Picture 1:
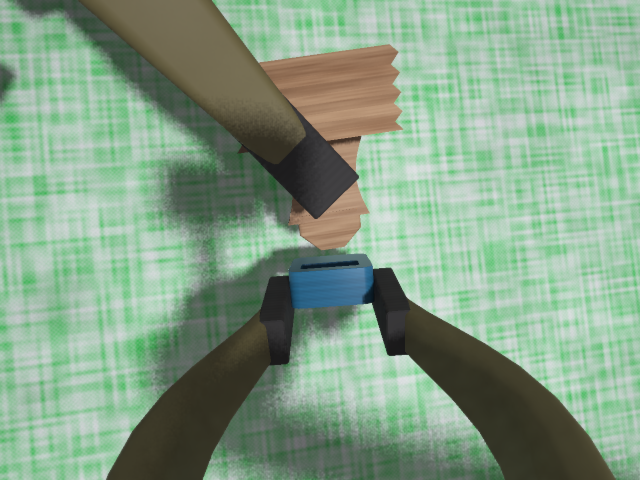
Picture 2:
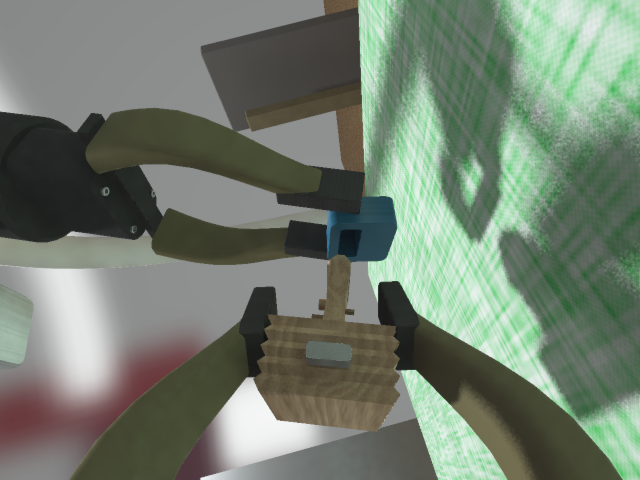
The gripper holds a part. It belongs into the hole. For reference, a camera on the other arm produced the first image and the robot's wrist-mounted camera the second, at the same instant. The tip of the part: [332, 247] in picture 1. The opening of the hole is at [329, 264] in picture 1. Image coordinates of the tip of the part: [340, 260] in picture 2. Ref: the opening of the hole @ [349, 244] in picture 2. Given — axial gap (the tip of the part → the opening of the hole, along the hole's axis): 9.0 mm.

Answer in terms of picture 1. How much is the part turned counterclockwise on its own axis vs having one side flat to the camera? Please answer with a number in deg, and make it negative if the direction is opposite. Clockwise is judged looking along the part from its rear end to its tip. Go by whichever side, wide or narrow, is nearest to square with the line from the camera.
2
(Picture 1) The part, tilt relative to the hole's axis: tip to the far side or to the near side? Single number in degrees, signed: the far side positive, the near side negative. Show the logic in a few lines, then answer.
If it were straight, the part would be seen about 81° from end-on
It's seen about 72° from end-on
Its rear end leans 81 - 72 = 9° to the near side, so its tip points to the far side
Answer: 9
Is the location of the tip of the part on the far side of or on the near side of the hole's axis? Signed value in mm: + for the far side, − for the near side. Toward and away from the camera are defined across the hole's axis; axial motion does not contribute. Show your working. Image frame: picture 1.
Picture 1: tip at [332, 247], hole at [329, 264]
Picture 2: tip at [340, 260], hole at [349, 244]
Let g be the gap along the axis, d the offset away from picture 1's camera, and s the offset to the right in picture 1
s ≈ 1.9 mm
In picture 1 it looks 7.7 mm out along the axis: 0.98 g + 0.21 d = 7.7
In picture 2 it looks -5.2 mm across the axis (right is positive): 0.99 d - 0.14 s = -5.2
Solving: g = 8.9 mm, d = -5.0 mm
Answer: -5.0
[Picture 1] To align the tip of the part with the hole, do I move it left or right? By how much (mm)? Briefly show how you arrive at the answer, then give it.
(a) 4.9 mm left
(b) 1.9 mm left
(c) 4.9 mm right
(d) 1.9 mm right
Tip at [332, 247], hole at [329, 264]
Gap along the axis ≈ 9.0 mm
Pushed straight in, it lands at [333, 266]
Its miss has a component of 4.1 px right
Scale that way ≈ 2.17 px/mm
Offset = 4.1 / 2.17 = 1.9 mm
Answer: b
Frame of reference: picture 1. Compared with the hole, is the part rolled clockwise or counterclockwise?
counterclockwise
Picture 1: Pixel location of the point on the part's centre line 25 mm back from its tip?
[324, 192]
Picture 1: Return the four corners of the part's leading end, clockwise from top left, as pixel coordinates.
[320, 247], [344, 243], [345, 246], [320, 250]
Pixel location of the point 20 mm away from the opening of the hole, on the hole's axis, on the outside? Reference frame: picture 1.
[326, 222]
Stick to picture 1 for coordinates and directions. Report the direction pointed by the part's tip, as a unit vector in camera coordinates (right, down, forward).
[0.14, 0.94, 0.30]
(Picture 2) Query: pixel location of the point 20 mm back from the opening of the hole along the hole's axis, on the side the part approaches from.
[352, 278]
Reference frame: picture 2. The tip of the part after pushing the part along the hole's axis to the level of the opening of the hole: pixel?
[339, 246]
